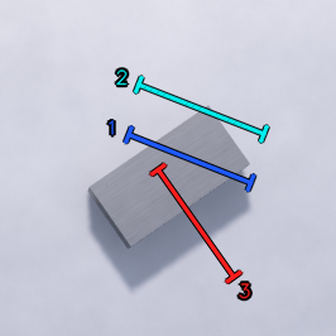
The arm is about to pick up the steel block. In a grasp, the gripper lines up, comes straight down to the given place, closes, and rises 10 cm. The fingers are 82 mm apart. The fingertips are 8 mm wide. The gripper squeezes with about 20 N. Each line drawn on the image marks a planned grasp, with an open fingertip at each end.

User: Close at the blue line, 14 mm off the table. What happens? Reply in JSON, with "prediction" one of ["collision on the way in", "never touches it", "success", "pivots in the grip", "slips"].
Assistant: {"prediction": "pivots in the grip"}
